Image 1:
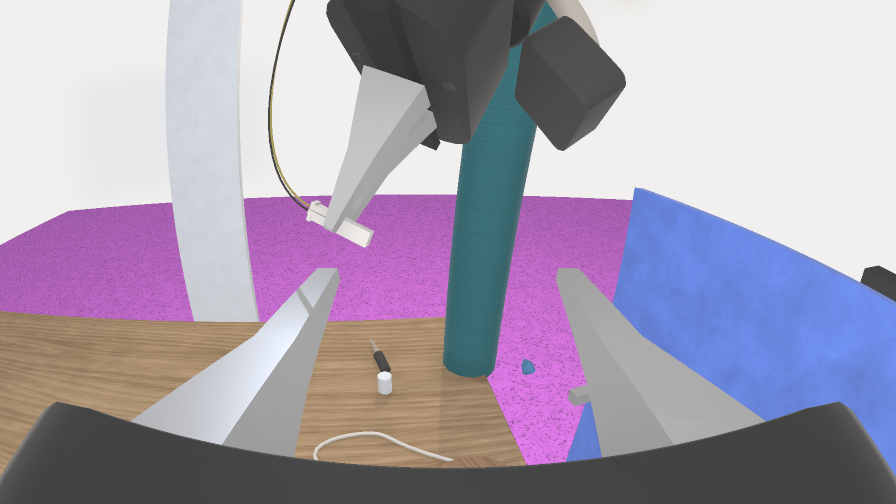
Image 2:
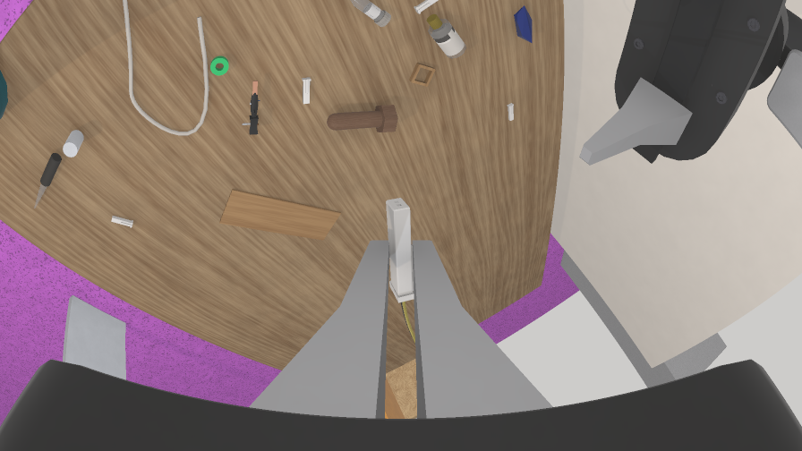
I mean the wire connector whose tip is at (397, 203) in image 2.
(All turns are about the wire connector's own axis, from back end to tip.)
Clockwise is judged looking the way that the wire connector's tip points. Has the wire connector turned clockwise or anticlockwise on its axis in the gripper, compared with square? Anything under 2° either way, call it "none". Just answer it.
clockwise
